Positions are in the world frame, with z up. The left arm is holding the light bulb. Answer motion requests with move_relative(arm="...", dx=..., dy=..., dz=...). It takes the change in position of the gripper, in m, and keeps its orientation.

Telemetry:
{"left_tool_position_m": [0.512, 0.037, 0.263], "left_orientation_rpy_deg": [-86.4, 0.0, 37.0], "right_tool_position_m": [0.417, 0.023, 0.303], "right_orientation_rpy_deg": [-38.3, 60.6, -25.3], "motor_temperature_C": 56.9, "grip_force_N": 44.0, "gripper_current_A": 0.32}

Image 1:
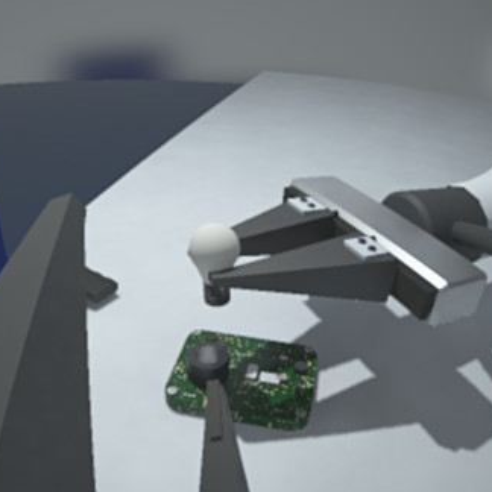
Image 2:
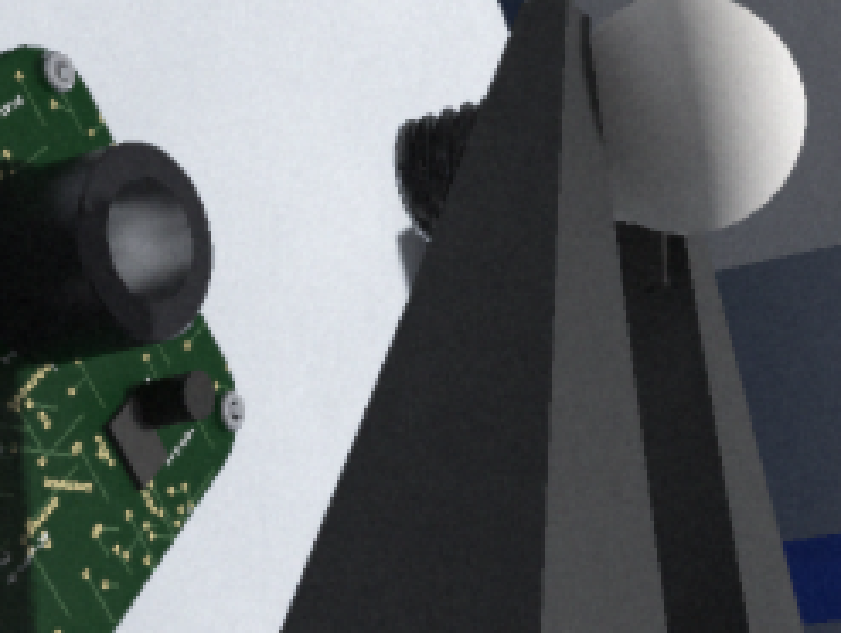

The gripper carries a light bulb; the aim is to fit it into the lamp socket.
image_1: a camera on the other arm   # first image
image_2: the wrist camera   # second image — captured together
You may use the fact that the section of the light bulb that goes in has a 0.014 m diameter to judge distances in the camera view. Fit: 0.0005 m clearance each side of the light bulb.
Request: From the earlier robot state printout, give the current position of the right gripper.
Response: [0.417, 0.023, 0.303]
